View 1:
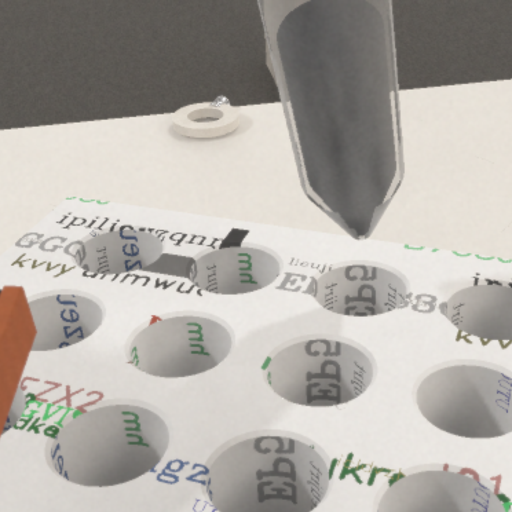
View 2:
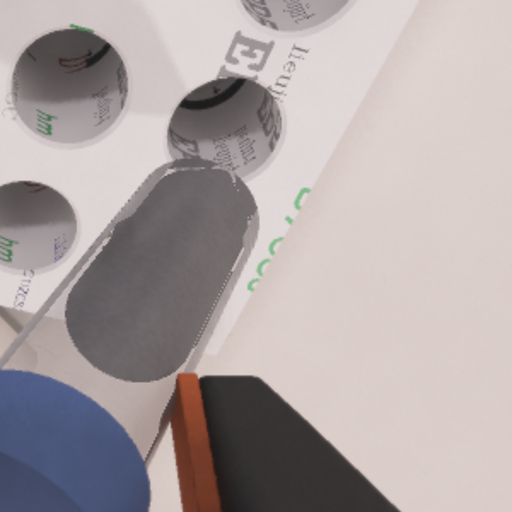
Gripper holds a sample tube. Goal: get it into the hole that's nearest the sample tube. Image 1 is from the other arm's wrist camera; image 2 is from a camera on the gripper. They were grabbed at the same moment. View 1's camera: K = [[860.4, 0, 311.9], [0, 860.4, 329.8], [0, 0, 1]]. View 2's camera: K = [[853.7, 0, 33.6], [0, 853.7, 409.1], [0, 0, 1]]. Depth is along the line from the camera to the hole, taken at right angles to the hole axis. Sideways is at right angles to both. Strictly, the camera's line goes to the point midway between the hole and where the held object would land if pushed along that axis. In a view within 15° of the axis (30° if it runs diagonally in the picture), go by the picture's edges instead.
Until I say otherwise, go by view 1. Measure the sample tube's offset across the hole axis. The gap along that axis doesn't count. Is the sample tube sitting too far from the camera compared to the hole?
No
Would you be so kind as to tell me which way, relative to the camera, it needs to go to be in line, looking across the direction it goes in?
Away from the camera
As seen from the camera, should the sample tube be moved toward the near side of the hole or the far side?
far
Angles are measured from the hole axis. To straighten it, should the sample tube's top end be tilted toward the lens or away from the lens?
Away from the lens, 22 degrees.
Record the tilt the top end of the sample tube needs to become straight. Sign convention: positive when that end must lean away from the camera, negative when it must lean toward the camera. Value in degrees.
22°
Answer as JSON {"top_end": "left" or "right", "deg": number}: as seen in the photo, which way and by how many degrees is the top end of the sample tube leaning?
{"top_end": "left", "deg": 6}
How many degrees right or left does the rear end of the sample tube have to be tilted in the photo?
6° right.
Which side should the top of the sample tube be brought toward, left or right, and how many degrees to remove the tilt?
Right, 6°
